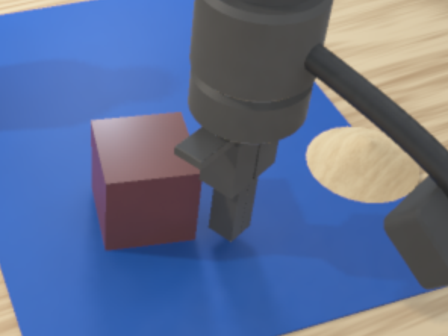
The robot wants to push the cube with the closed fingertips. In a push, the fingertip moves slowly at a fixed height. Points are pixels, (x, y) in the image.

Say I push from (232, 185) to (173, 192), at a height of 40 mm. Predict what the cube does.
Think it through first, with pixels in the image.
In the image, it goes mostly left.
The center of mass is at (143, 180). Projected to the push's height, it's at (144, 165).
The push's line passes below the center of mass.
Pushing left, below the center of mass, turns it clockwise.
Answer: It slides, and turns clockwise by about 30° (seen from above).
